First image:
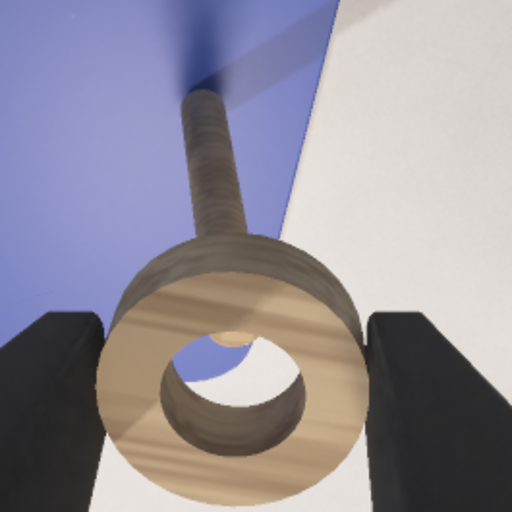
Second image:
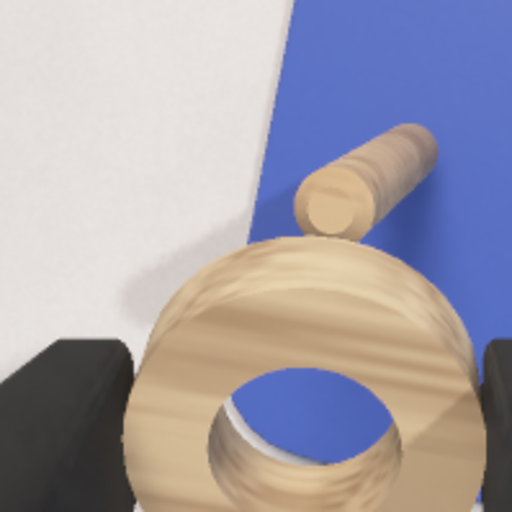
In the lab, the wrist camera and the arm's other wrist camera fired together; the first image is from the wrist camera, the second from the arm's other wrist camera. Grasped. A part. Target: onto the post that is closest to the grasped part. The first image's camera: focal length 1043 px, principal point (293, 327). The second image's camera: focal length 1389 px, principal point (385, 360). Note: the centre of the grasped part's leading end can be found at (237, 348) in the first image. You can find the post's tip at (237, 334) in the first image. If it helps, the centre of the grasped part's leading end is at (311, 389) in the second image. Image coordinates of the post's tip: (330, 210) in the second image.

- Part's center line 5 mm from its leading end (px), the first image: (235, 373)
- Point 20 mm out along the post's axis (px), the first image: (256, 456)
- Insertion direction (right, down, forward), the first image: [-0.14, -0.66, 0.74]
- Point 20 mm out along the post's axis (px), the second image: (281, 247)
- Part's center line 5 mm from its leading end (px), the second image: (307, 422)
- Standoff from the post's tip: 15 mm
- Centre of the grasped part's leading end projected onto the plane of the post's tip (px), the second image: (344, 345)
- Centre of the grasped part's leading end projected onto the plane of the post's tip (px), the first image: (223, 257)
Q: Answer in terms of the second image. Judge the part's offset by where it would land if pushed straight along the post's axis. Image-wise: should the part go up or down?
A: Up
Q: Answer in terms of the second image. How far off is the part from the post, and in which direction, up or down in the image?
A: 12 mm down
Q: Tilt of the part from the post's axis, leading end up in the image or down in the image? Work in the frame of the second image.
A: Up
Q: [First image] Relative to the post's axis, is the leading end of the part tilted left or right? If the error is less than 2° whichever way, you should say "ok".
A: Right
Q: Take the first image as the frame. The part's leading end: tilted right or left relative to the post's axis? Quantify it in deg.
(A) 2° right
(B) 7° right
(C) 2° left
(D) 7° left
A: B
